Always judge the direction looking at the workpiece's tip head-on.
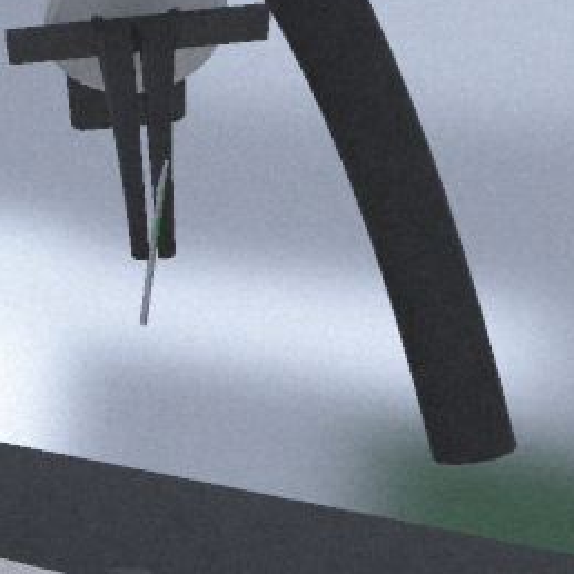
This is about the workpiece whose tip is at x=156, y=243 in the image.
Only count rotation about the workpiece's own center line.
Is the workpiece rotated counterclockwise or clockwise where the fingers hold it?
Clockwise
